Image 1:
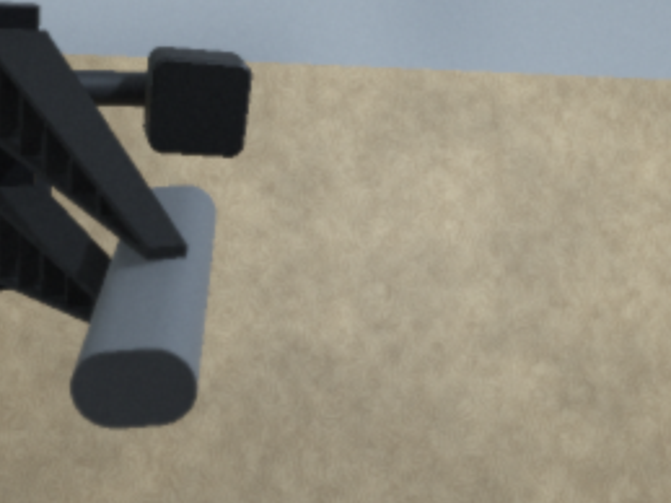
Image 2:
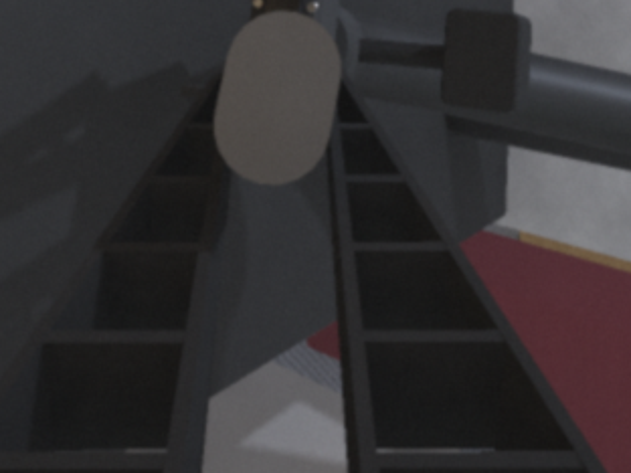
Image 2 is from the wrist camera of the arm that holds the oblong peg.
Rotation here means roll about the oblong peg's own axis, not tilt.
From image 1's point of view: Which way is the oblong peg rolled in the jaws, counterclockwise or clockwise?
Counterclockwise
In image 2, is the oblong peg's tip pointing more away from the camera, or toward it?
Away
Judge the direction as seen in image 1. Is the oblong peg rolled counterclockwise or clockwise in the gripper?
Counterclockwise
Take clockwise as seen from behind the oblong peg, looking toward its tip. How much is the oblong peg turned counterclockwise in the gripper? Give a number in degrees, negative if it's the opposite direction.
-12
